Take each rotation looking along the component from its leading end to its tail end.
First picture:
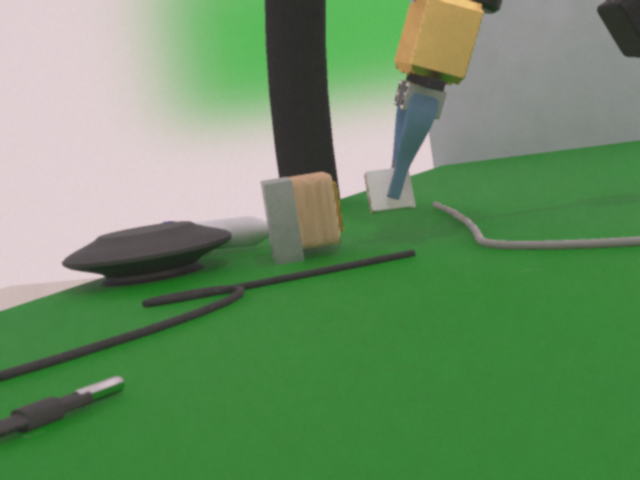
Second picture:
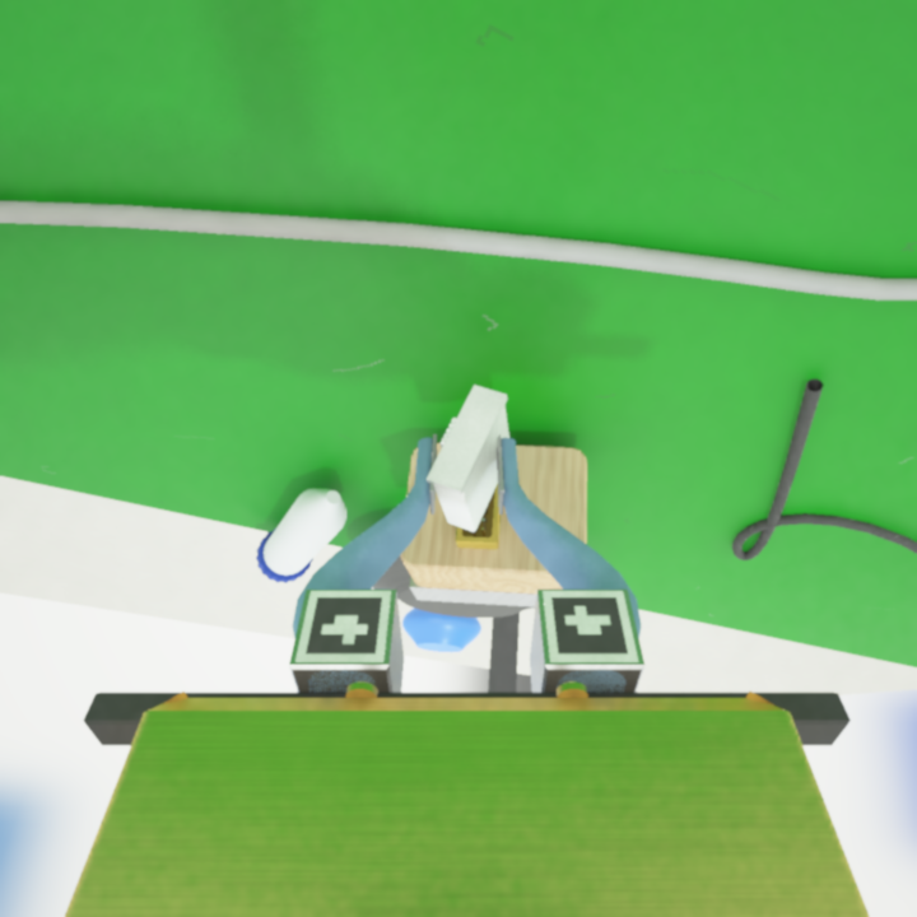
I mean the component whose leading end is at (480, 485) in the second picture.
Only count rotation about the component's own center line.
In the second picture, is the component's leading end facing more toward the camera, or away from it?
Away

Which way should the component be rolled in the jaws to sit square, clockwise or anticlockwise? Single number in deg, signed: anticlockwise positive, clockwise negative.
-24
